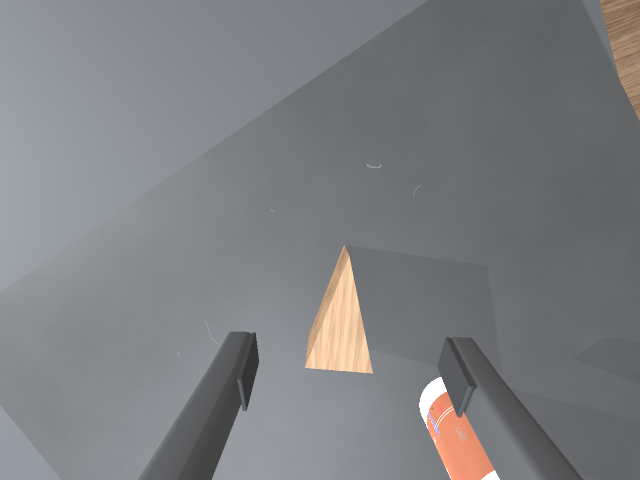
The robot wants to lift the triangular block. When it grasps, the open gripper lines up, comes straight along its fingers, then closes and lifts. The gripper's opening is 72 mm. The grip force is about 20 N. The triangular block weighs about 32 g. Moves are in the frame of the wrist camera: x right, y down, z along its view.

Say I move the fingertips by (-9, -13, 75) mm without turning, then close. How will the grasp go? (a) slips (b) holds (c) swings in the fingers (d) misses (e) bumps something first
b

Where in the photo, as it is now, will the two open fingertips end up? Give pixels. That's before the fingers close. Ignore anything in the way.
(268, 285) and (379, 287)

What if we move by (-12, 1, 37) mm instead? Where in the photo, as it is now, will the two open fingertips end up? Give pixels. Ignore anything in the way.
(250, 321) and (388, 325)

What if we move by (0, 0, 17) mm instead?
(265, 333) and (424, 337)

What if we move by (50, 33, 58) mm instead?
(363, 365) and (484, 368)

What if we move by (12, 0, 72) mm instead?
(299, 305) and (411, 308)
